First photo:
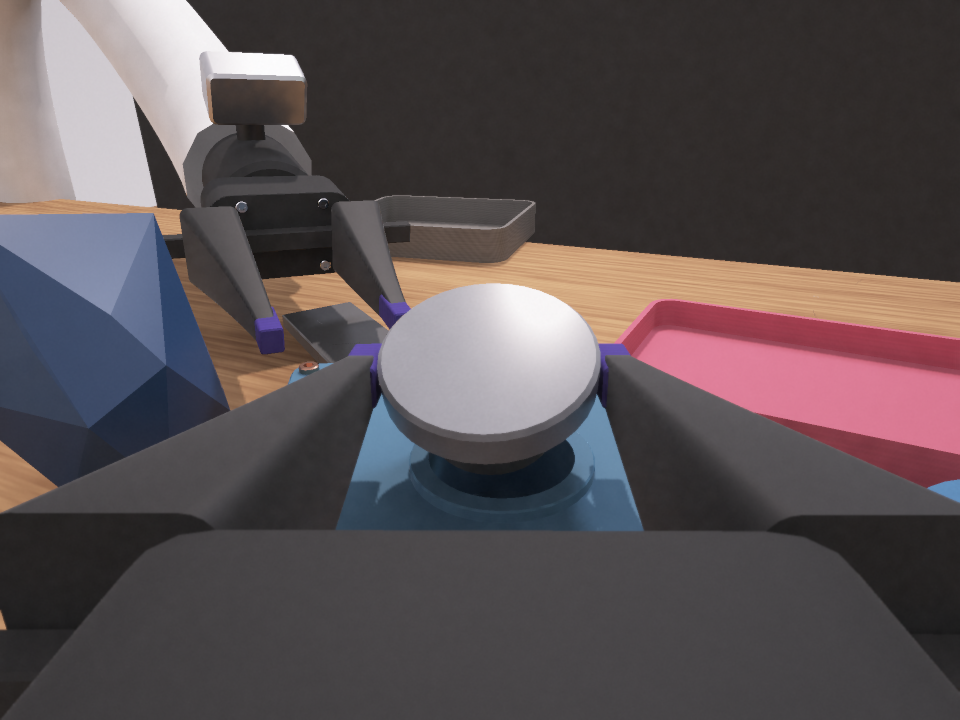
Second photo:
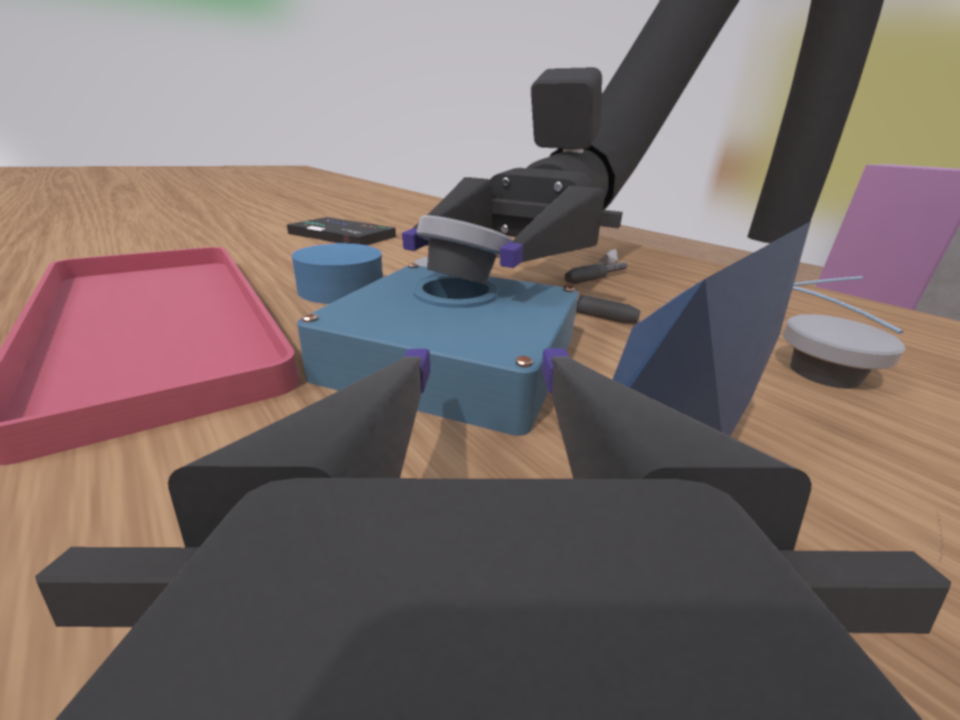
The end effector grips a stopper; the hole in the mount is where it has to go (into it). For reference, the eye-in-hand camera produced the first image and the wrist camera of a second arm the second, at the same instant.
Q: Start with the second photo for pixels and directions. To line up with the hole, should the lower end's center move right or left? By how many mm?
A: Left, 0.2 mm
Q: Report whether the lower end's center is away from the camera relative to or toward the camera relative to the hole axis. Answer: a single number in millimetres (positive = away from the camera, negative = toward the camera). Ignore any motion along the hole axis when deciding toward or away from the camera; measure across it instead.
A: -3.8
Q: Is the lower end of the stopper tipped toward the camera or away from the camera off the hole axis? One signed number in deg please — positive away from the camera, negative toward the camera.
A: -17
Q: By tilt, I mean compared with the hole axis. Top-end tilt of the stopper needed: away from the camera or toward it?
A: The top end needs tilting 17° toward the camera.
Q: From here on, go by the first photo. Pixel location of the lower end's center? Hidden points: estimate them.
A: [492, 421]
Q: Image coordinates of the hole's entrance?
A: [501, 454]
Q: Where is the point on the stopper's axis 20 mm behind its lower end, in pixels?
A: [488, 360]
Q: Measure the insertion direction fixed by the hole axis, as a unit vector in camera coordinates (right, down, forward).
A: [0.02, 0.91, 0.41]
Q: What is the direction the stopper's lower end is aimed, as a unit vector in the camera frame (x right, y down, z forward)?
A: [0.05, 0.71, 0.71]
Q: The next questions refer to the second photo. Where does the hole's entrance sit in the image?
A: [455, 287]
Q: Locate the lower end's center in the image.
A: [456, 277]
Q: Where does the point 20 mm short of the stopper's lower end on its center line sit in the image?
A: [466, 235]
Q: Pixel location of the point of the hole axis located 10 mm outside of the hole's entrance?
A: [456, 268]
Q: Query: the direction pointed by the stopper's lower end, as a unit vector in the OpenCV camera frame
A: [-0.24, 0.96, 0.16]
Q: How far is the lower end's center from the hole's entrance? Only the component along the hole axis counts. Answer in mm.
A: 6.7 mm
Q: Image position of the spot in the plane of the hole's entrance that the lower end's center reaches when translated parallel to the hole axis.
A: [456, 290]
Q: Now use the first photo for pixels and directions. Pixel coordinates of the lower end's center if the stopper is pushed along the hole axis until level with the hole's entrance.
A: [492, 446]
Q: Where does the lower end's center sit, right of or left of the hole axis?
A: Left
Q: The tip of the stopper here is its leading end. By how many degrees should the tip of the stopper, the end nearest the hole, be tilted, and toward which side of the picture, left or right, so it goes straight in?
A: 2° to the left
